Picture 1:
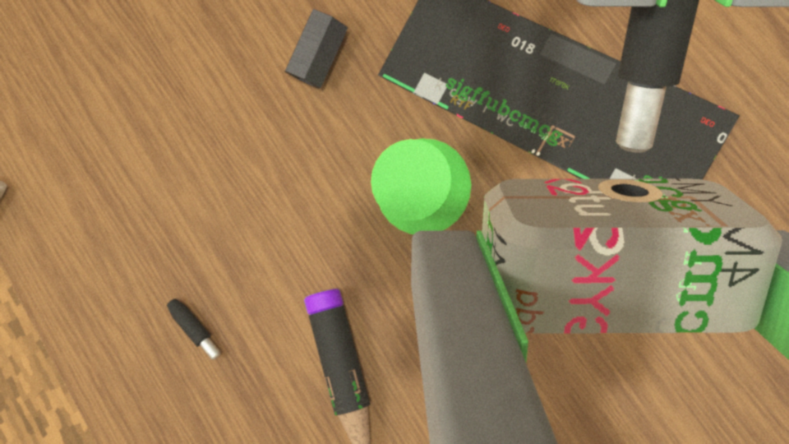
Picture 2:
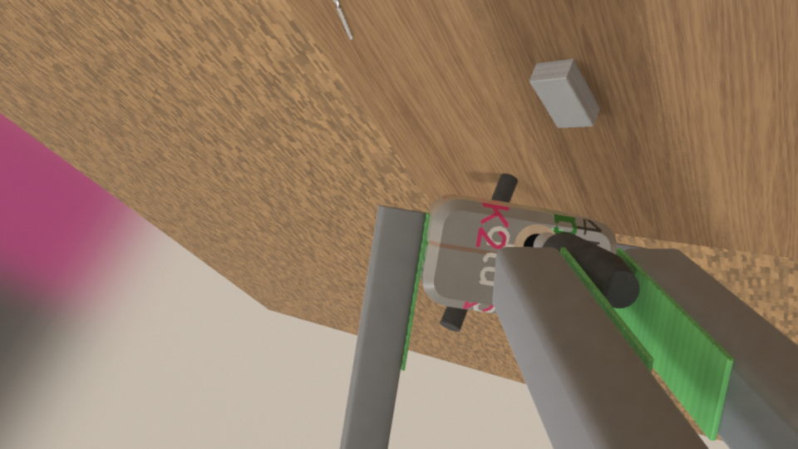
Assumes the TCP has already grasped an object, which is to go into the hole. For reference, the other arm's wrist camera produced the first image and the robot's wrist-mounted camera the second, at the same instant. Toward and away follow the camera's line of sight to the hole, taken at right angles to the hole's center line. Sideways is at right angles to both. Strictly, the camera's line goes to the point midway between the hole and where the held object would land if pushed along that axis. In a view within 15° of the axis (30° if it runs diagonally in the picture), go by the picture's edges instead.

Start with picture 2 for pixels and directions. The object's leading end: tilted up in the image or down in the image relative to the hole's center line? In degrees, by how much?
1.2° up

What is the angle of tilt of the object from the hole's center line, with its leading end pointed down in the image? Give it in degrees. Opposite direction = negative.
-1.2

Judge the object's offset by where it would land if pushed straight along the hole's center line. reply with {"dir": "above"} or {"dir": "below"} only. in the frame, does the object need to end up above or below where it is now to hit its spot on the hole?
{"dir": "below"}

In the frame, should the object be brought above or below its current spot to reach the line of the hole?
Below

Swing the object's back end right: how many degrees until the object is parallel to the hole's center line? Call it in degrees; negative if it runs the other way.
-2.2

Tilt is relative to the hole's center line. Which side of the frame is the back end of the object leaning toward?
Right

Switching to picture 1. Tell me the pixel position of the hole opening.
(629, 190)

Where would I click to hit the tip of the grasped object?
(633, 148)

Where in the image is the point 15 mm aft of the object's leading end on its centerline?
(654, 52)

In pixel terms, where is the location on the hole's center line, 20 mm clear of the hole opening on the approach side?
(651, 63)

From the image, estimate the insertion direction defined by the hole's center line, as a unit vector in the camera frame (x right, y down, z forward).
[-0.01, 0.91, 0.41]

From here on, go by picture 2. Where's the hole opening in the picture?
(536, 246)

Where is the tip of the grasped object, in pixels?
(545, 244)

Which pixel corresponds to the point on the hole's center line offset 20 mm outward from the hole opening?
(563, 264)

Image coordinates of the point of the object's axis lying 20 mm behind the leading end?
(579, 265)

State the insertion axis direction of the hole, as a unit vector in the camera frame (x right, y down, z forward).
[-0.04, -0.13, 0.99]

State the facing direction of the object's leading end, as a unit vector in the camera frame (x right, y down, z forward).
[-0.08, -0.15, 0.99]

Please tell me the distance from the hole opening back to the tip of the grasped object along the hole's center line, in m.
0.0065

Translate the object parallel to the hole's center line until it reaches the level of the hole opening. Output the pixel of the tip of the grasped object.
(537, 239)

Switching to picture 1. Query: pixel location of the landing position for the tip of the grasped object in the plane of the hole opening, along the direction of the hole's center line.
(626, 186)
